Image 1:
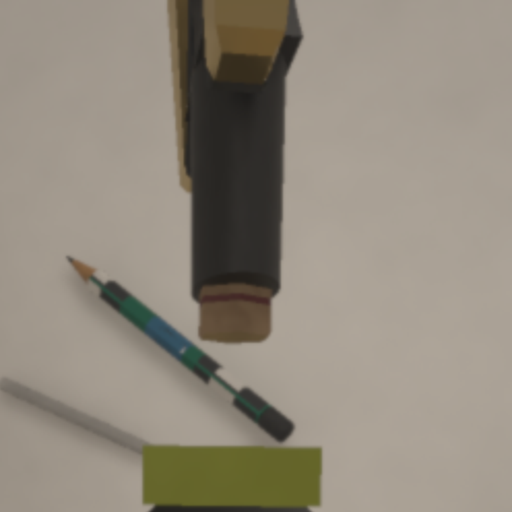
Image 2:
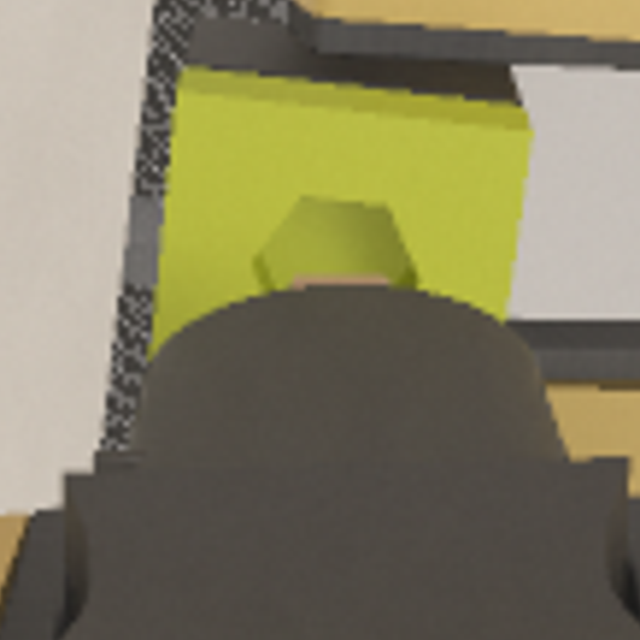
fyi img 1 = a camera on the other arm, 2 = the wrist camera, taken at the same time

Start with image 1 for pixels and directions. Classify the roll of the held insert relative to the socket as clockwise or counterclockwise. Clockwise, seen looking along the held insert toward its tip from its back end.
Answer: counterclockwise
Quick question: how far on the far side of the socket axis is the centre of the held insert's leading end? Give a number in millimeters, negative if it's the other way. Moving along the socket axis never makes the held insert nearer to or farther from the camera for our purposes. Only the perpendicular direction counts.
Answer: -0.2
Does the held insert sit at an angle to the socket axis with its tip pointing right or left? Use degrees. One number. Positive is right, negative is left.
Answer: 0
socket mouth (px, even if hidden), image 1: (232, 449)
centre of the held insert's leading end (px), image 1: (234, 337)
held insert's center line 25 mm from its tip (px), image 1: (237, 121)
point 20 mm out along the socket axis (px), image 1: (234, 278)
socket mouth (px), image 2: (336, 272)
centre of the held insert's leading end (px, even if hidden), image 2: (341, 346)
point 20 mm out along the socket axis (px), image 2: (338, 394)
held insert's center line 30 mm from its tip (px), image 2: (348, 594)
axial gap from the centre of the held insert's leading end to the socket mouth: 13.0 mm
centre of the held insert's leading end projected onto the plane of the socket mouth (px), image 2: (339, 271)
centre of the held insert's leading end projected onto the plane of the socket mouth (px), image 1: (232, 449)
